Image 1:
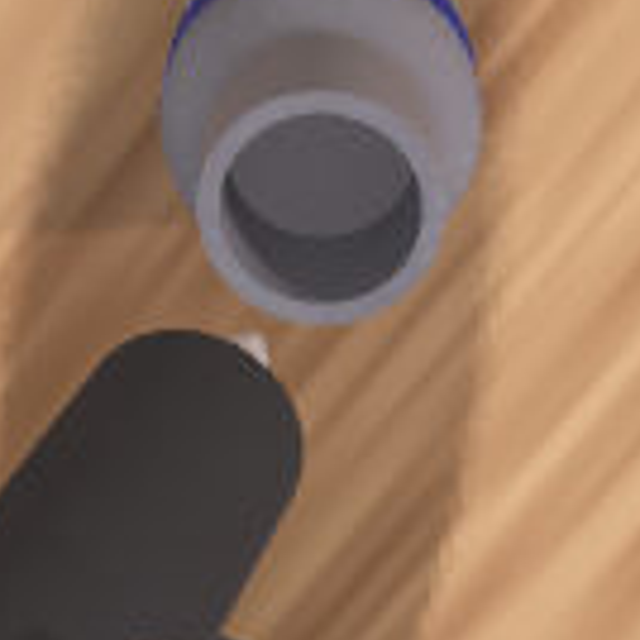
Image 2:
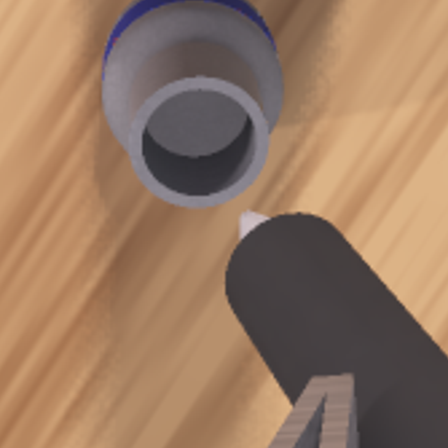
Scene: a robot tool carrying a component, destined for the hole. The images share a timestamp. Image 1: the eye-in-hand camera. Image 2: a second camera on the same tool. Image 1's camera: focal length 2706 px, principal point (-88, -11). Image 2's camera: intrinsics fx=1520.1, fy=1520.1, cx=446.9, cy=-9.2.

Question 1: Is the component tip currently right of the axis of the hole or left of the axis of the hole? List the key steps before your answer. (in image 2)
Tip at (247, 218), hole at (199, 143)
Gap along the axis ≈ 27.5 mm
Pushed straight in, it lands at (234, 138)
Its miss has a component of 34.8 px right
Scale that way ≈ 7.41 px/mm
Offset = 34.8 / 7.41 = 4.7 mm
So: right
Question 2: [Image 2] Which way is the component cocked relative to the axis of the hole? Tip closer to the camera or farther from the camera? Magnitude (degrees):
closer, 1°
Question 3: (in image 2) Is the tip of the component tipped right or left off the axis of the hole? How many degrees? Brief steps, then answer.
Tip at (247, 218)
50 mm back along its center line: (401, 425)
If it were straight, that would be at (286, 443)
The difference has a component of 117.2 px right
At about 11.2 px/mm, that's 117.2 / 11.2 = 10.5 mm
Its tail end leans asin(10.5 / 50) = 12° that way, so its tip points left
So: left, 12°
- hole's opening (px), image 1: (320, 209)
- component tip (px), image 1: (250, 345)
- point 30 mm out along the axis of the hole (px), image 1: (321, 359)
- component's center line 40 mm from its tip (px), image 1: (77, 610)
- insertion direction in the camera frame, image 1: [0.14, -0.25, 0.96]
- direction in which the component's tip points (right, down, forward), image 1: [0.35, -0.24, 0.91]
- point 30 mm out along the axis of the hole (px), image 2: (209, 232)
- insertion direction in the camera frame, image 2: [-0.19, -0.26, 0.95]
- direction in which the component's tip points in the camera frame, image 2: [-0.39, -0.24, 0.89]
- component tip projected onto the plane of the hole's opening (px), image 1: (258, 209)
